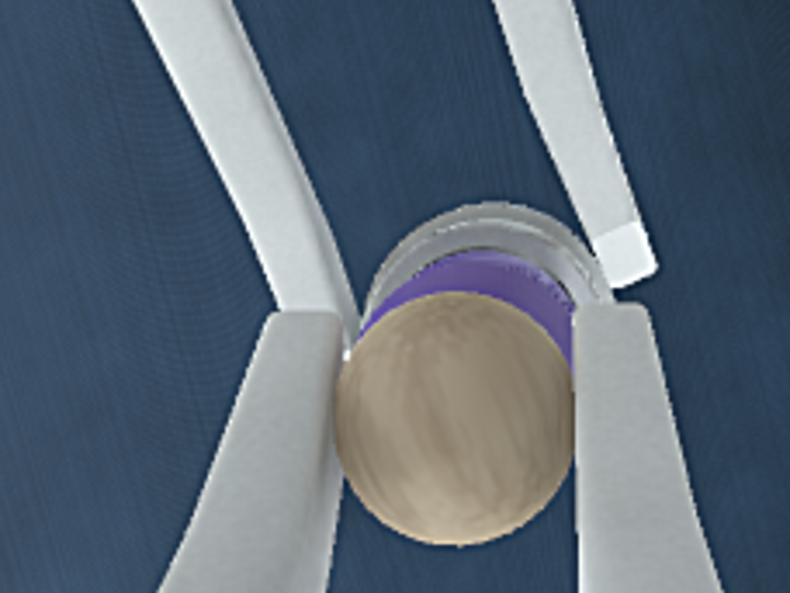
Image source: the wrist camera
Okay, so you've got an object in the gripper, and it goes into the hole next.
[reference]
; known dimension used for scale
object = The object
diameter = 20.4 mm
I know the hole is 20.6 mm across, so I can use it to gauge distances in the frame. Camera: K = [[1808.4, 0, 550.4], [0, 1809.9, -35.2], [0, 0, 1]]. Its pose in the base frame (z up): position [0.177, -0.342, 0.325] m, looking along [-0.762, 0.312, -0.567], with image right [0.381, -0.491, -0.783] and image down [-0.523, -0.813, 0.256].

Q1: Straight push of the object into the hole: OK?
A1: Yes. It's lined up and straight, so slide it straight in.

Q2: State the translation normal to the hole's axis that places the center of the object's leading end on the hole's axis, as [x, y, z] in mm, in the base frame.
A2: [-0.1, 0.0, 0.1]

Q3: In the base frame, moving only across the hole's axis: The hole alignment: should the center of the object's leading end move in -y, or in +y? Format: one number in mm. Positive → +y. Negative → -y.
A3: 0.0

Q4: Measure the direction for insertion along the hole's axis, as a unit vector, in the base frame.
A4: [-0.81, 0.22, -0.54]

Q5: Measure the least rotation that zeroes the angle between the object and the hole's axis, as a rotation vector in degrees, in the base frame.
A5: [0, 0, 0]
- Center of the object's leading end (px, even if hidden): (482, 356)
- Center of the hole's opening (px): (484, 348)
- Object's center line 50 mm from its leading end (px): (448, 433)
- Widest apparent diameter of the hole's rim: 207 px
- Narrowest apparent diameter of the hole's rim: 201 px
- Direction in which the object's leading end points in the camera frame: [0.01, 0.11, 0.99]

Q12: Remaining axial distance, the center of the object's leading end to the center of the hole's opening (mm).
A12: Unclear when looking along the axis: probably 0 to 10 mm. A side view would settle it.
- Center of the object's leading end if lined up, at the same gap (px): (480, 357)
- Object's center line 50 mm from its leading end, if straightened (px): (448, 434)
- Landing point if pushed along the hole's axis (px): (485, 348)
